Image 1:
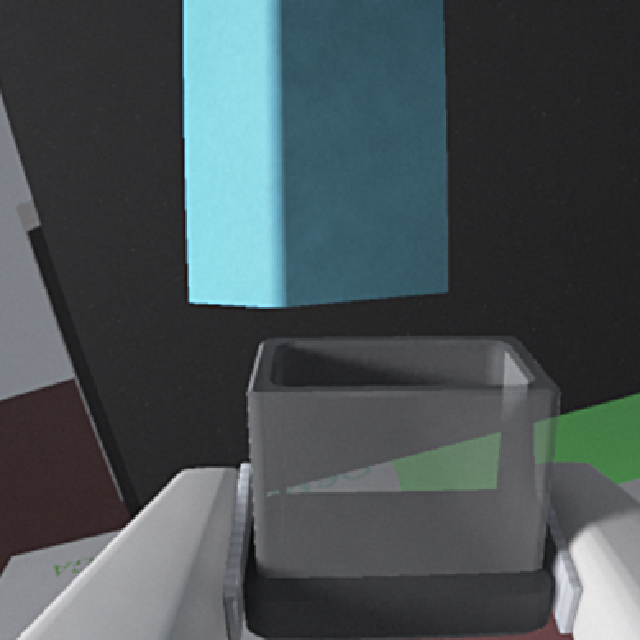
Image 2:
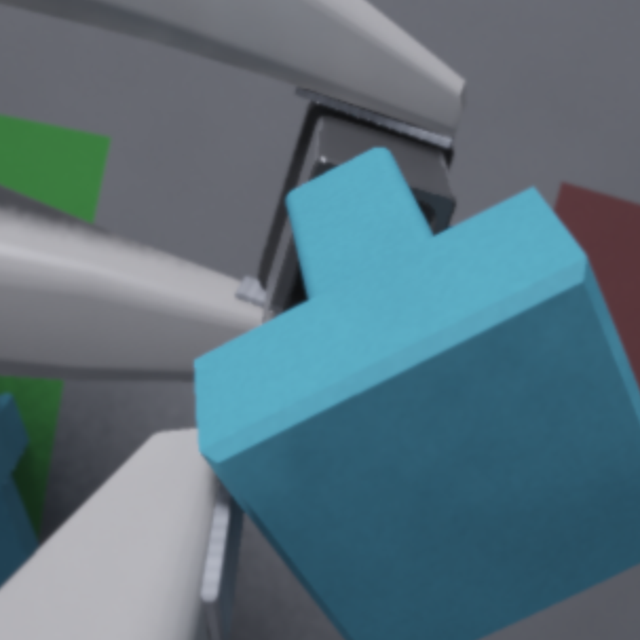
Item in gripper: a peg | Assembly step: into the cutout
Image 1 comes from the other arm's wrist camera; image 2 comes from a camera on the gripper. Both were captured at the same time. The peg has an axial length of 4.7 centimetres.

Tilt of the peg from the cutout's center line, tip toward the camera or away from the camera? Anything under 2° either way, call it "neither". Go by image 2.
toward
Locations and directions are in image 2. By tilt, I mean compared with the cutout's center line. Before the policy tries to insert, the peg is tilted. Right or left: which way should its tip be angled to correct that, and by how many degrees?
Right, 8 degrees
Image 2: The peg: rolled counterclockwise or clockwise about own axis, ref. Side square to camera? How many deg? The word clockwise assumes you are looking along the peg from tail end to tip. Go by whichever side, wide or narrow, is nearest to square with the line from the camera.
7° counterclockwise
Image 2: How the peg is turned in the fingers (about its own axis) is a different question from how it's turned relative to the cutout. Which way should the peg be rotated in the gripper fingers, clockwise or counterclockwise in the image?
Clockwise
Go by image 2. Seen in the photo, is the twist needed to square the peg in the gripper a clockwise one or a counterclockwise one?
It's a clockwise twist.
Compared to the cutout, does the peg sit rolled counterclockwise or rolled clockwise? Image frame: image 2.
counterclockwise
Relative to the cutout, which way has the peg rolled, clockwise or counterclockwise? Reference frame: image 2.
counterclockwise
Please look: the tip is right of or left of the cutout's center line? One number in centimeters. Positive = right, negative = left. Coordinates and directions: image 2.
0.27
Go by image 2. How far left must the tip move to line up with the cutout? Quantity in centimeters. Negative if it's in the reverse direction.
0.27
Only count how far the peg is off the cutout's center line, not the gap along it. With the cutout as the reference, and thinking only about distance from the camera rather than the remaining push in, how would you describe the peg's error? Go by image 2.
Closer to the camera than the target
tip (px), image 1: [323, 295]
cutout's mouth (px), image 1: [398, 360]
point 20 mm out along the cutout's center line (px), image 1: [400, 143]
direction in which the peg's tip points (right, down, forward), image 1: [0.02, 0.97, 0.23]
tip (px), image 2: [376, 247]
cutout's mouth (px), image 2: [354, 275]
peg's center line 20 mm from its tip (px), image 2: [409, 335]
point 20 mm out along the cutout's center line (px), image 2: [356, 355]
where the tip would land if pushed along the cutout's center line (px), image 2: [374, 226]
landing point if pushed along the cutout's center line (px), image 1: [324, 360]
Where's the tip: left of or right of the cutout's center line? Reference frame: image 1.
left
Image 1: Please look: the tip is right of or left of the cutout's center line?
left
